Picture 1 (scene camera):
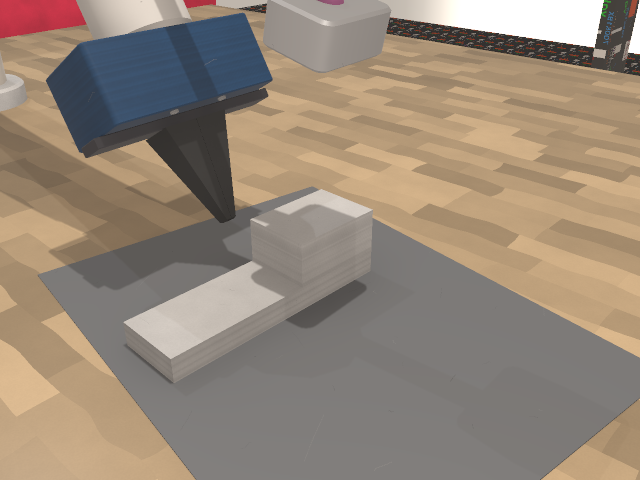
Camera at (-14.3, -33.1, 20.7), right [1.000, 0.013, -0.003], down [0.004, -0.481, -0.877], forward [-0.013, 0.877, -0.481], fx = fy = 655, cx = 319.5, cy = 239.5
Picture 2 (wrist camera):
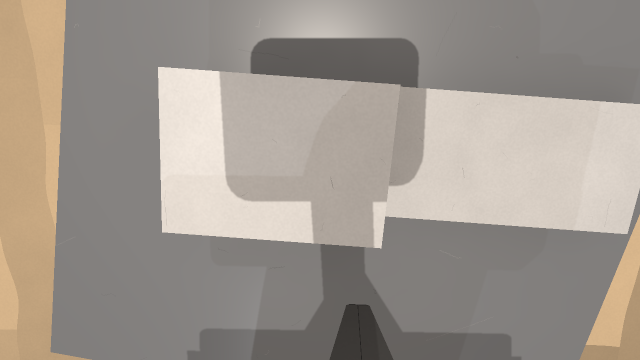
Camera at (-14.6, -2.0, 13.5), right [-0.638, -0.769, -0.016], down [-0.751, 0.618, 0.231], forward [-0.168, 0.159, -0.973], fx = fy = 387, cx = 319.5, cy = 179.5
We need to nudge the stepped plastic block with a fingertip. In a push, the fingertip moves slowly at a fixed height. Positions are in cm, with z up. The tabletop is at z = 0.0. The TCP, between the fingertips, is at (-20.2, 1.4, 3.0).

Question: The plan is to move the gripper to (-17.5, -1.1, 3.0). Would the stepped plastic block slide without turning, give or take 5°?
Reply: Yes.

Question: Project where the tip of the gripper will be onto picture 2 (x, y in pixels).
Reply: (365, 192)

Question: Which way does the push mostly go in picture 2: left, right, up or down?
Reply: up

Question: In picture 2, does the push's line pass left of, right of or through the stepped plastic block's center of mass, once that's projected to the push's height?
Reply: Through it
